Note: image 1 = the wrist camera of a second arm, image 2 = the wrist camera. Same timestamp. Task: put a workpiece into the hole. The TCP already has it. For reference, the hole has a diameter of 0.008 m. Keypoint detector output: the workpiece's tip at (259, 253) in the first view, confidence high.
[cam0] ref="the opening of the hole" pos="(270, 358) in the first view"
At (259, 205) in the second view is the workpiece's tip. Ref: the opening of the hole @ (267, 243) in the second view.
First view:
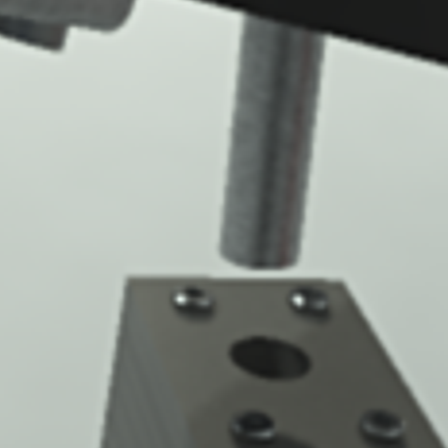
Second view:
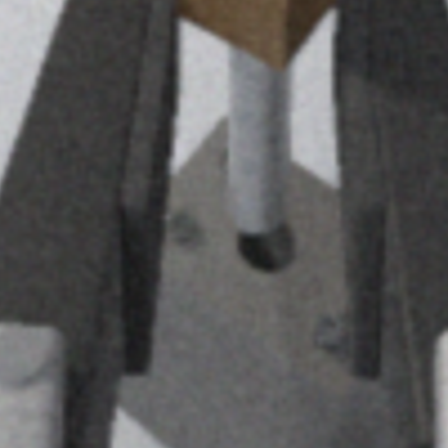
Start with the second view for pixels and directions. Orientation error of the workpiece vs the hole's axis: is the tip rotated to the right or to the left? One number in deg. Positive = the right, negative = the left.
5

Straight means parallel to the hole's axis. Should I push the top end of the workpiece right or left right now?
Right

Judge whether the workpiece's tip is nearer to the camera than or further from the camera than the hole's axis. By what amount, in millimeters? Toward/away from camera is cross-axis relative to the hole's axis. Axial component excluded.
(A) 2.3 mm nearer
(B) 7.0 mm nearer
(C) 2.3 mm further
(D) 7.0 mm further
A

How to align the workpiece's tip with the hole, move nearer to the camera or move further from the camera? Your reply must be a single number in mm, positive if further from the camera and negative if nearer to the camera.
2.3

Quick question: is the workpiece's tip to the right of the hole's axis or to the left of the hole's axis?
Left

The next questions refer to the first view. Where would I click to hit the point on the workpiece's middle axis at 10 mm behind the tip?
(270, 152)

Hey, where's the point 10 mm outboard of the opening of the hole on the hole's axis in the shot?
(288, 265)

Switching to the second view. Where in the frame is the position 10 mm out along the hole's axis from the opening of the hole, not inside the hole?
(274, 195)

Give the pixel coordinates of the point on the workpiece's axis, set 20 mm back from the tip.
(260, 99)

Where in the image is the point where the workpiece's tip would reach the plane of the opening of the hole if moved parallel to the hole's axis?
(251, 257)

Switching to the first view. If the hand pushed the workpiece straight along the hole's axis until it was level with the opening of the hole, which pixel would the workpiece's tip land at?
(240, 355)

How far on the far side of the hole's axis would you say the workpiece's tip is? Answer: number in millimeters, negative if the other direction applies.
-0.5

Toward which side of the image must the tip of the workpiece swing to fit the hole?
Left

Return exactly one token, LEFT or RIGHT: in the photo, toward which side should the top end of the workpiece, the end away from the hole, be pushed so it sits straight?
RIGHT
